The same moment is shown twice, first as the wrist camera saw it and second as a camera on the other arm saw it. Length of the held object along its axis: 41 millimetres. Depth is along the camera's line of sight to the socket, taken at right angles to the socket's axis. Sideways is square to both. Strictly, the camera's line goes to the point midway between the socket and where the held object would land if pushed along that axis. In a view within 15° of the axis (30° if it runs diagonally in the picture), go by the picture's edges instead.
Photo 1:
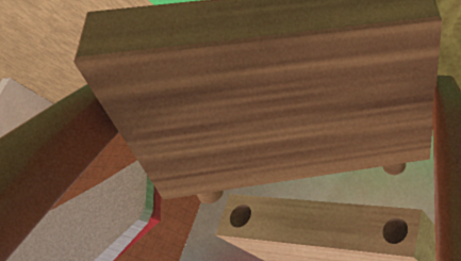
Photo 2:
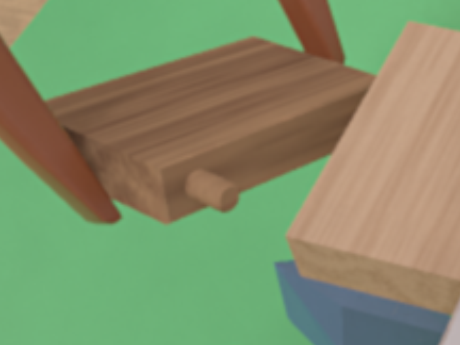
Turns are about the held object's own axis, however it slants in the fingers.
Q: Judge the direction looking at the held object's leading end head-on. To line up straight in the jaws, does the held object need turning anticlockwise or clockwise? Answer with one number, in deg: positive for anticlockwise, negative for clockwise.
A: 13

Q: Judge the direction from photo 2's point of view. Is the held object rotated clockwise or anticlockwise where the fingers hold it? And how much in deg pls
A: 13 degrees clockwise

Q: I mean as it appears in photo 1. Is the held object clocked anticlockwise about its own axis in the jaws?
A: yes

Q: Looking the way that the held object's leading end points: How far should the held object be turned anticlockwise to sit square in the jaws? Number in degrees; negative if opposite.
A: -13
